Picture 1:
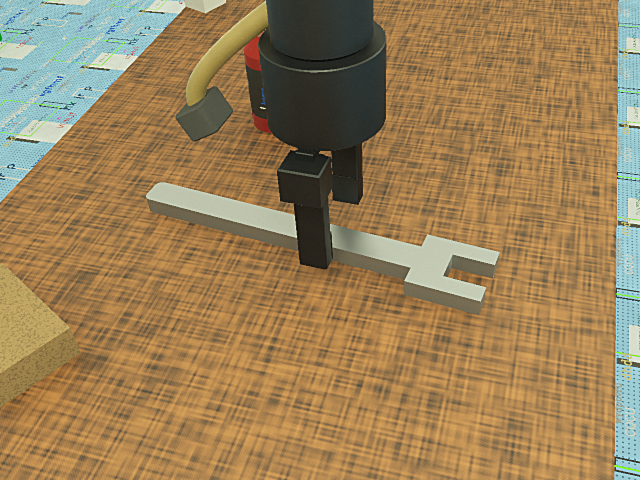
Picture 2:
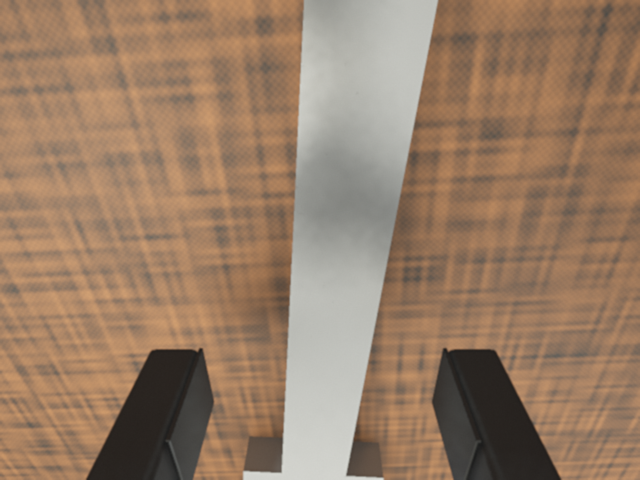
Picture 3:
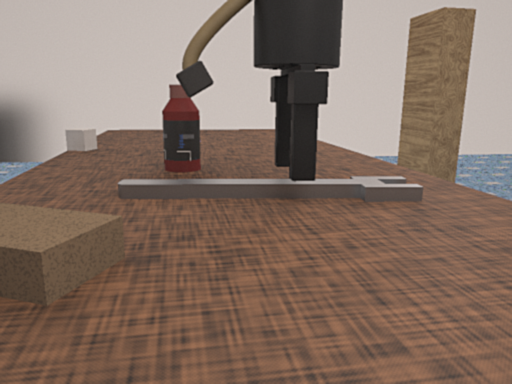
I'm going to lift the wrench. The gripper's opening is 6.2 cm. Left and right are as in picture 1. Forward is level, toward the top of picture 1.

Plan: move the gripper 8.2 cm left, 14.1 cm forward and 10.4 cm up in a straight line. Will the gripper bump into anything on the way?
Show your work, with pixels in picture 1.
Path of the gripper's tip: (332, 227) to (224, 20)
Height above the table: 2.4 cm to 12.8 cm
Nothing is in the way.
Answer: No.
